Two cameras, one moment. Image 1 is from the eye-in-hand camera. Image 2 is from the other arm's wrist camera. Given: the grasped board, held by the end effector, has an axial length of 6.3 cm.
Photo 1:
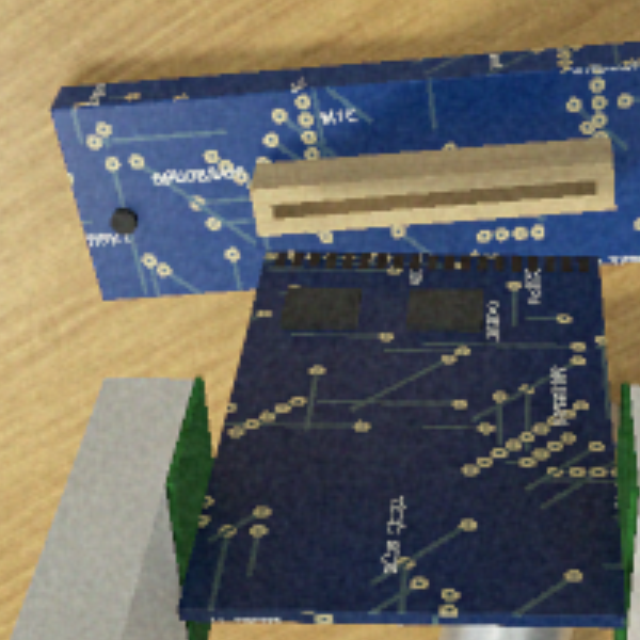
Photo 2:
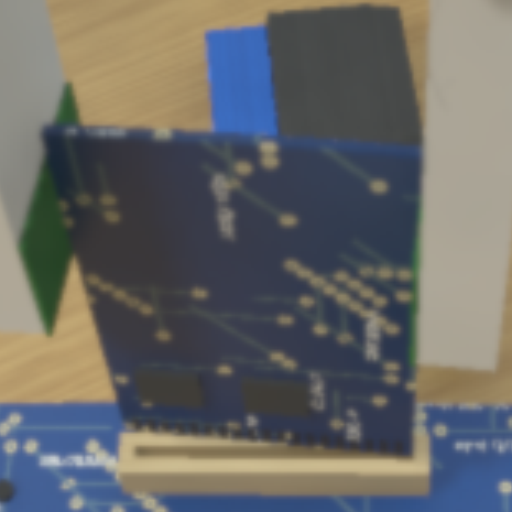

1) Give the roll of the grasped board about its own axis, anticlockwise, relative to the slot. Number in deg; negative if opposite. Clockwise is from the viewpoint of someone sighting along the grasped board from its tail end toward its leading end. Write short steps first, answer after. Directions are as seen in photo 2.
Across its leading end, its midline runs from [127, 426] to [412, 452]
Matched to the slot, that would run from [125, 439] to [413, 439]
So it's rolled about 6° clockwise
Final answer: -6
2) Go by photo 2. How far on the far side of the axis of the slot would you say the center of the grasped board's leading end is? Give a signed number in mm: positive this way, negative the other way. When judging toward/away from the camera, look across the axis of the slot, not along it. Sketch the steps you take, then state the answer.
Photo 2: leading end at [268, 438], slot at [273, 452]
Photo 1: leading end at [433, 258], slot at [433, 199]
Let g be the gap along the axis, d the offset away from photo 2's camera, and s the offset to the right in photo 2
s ≈ -0.5 mm
In photo 2 it looks 1.9 mm out along the axis: 0.48 g + 0.88 d = 1.9
In photo 1 it looks 7.0 mm out along the axis: 0.48 g - 0.84 d - 0.27 s = 7.0
Solving: g = 9.3 mm, d = -2.9 mm
Final answer: -2.9
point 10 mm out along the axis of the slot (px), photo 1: [430, 240]
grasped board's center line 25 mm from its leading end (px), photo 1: [423, 376]
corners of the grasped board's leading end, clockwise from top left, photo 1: [267, 249], [598, 255], [597, 267], [268, 261]
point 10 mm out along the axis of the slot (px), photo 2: [269, 417]
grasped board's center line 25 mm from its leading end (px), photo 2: [255, 339]
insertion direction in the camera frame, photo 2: [-0.01, 0.41, 0.91]
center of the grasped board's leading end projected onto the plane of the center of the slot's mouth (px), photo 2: [272, 470]
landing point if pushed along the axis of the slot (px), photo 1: [435, 220]
